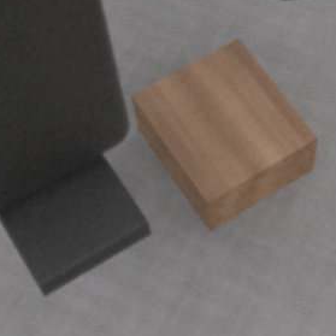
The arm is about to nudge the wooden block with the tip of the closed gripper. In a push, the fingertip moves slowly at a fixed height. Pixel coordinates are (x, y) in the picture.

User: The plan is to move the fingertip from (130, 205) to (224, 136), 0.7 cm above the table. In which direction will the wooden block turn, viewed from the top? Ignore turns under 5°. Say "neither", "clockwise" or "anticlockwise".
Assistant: neither
